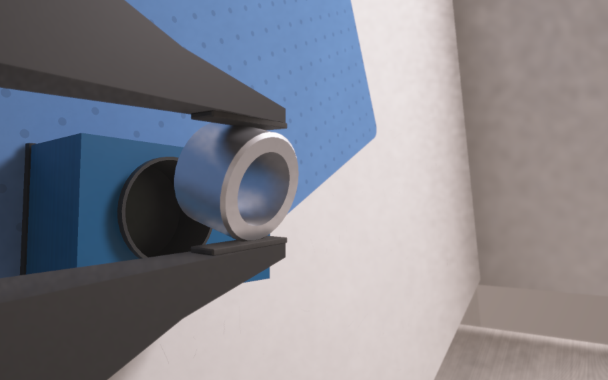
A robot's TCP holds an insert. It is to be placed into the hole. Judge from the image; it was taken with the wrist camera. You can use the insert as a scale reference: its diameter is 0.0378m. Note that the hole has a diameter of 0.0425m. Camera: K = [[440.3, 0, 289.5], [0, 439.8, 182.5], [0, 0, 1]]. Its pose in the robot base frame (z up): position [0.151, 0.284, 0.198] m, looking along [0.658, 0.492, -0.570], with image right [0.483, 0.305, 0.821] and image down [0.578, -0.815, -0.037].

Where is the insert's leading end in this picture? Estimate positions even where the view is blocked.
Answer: (217, 172)

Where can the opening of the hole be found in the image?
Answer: (173, 211)

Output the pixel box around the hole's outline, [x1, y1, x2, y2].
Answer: [125, 160, 212, 263]

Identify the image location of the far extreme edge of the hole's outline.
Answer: (212, 208)

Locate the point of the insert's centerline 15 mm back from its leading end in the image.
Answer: (247, 183)

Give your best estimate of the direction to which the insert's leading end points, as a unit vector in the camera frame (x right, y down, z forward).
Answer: [-0.77, -0.26, 0.58]

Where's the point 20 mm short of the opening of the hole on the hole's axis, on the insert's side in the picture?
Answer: (204, 211)

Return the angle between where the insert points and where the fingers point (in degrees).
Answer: 89.9

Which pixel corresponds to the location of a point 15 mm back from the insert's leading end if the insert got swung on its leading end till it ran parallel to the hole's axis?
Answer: (246, 169)

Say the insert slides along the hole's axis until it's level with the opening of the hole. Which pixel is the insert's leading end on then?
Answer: (165, 176)

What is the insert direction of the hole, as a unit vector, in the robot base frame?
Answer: [0.07, 0.05, -1.00]

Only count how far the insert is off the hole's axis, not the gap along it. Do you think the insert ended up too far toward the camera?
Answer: Yes

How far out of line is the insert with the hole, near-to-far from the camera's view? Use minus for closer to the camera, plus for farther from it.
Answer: -3.0 mm

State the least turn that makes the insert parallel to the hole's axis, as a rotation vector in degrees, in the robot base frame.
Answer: [-13, -12, -1]

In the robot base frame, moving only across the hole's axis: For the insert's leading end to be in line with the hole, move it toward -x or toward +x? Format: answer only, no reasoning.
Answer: +x

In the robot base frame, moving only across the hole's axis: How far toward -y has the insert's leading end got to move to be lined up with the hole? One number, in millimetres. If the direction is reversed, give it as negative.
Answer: +9.7

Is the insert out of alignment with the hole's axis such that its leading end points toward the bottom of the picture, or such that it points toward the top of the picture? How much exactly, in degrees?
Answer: 17.3° up

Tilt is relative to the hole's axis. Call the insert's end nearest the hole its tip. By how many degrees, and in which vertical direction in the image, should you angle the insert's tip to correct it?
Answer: 17.3° down

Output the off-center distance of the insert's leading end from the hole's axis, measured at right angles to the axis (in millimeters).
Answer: 14.5
